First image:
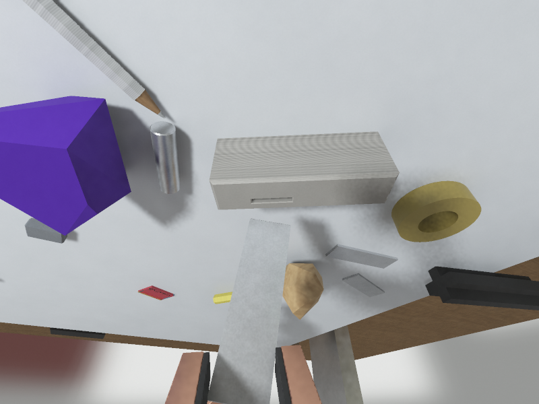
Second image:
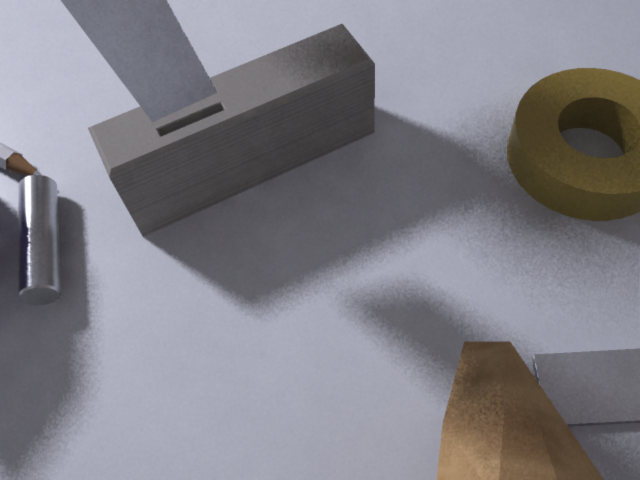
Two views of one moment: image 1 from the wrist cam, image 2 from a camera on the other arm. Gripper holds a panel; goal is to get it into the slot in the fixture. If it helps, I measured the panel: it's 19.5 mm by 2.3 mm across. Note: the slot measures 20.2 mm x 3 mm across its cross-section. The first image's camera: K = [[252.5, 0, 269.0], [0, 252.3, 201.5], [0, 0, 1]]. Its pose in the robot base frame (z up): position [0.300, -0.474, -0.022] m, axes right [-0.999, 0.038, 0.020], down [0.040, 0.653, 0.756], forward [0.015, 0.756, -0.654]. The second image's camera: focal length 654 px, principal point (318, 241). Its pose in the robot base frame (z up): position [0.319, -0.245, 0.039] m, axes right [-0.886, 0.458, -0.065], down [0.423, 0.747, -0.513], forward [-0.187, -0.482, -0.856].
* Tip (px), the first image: (270, 222)
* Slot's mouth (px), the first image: (271, 200)
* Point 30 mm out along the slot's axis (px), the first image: (273, 255)
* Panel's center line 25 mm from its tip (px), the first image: (261, 272)
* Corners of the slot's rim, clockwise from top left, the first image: (251, 199), (292, 197), (292, 201), (251, 203)
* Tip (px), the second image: (183, 104)
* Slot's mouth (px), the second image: (191, 118)
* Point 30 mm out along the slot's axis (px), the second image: (163, 38)
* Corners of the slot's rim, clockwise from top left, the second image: (157, 129), (220, 102), (224, 108), (160, 136)
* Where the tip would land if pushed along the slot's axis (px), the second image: (192, 129)
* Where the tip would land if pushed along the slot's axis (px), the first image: (269, 206)

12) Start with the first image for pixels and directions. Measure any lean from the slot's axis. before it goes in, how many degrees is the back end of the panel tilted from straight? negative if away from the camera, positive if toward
-3°

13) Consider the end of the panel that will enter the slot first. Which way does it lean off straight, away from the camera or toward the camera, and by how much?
Toward the camera, 3°

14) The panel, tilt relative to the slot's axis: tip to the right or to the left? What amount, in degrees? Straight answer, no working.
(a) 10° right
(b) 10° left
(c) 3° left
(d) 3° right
a

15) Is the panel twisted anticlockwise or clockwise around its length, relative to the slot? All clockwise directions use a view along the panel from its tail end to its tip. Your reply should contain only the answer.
Clockwise

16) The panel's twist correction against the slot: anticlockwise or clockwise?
The twist correction is anticlockwise.

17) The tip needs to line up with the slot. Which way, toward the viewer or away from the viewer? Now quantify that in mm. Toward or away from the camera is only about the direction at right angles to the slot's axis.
4.1 mm toward

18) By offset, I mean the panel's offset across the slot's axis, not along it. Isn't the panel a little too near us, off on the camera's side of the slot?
No
